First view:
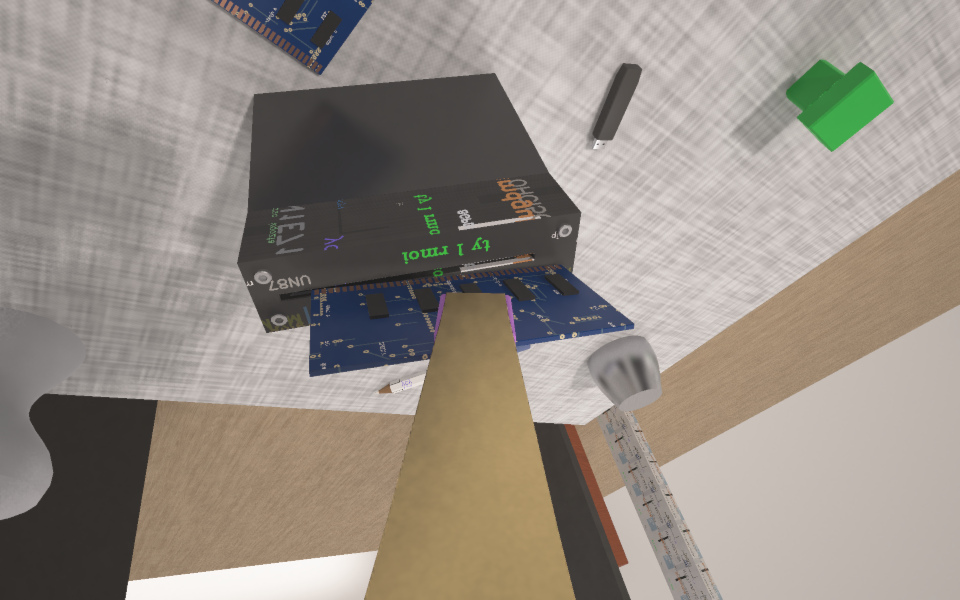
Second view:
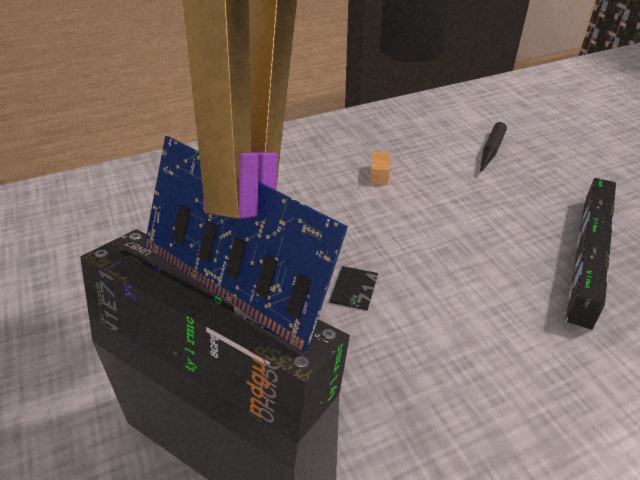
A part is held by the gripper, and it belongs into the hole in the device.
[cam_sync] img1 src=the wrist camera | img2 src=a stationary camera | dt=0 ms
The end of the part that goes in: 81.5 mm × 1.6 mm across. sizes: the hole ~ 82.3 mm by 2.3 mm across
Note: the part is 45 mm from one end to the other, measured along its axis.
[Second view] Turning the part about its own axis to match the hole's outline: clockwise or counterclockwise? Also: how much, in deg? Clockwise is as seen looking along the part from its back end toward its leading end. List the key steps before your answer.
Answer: Across its leading end, its midline runs from [148, 248] to [301, 349]
Matched to the hole, that would run from [141, 249] to [307, 346]
So it's rolled about 5° clockwise
So: Counterclockwise, 5 deg
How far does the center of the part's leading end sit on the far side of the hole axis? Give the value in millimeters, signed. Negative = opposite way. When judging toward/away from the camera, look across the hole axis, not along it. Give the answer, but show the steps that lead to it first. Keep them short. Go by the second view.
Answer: The second view: leading end at [218, 294], hole at [198, 290]
The first view: leading end at [444, 278], hole at [413, 276]
Let g be the gap along the axis, d the offset away from the second view's camera, and s the offset to the right in the second view
s ≈ 7.0 mm
In the second view it looks -1.6 mm out along the axis: 0.79 g + 0.61 d - 0.01 s = -1.6
In the first view it looks 3.0 mm out along the axis: 0.61 g - 0.64 d - 0.47 s = 3.0
Solving: g = 3.3 mm, d = -6.7 mm
So: -6.7
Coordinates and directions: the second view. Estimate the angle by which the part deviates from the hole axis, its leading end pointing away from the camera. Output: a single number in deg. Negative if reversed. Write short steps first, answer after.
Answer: Leading end at [218, 294]
20 mm back along its center line: [230, 244]
If it were straight, that would be at [218, 247]
The difference has a component of 4.8 px farther from the camera
At about 1.59 px/mm, that's 4.8 / 1.59 = 3.0 mm
Its back end leans asin(3.0 / 20) = 9° that way, so its leading end points closer to the camera
So: -9
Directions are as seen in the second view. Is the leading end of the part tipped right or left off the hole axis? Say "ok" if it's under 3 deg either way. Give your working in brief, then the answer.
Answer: Leading end at [218, 294]
20 mm back along its center line: [230, 244]
If it were straight, that would be at [218, 247]
The difference has a component of 12.1 px right
At about 2.96 px/mm, that's 12.1 / 2.96 = 4.1 mm
Its back end leans asin(4.1 / 20) = 12° that way, so its leading end points left
So: Left
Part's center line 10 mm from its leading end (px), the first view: [452, 290]
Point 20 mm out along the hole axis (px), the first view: [423, 317]
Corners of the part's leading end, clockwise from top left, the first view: [317, 289], [555, 264], [555, 269], [318, 293]
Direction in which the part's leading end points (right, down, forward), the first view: [-0.29, -0.41, 0.86]
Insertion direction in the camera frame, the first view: [-0.25, -0.63, 0.73]
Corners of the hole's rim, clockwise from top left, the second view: [120, 252], [125, 249], [289, 335], [285, 339]
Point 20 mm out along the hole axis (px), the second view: [198, 245]
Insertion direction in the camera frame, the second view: [-0.11, 0.85, 0.52]
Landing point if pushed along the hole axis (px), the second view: [218, 301]
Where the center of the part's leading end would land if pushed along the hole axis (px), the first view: [442, 272]
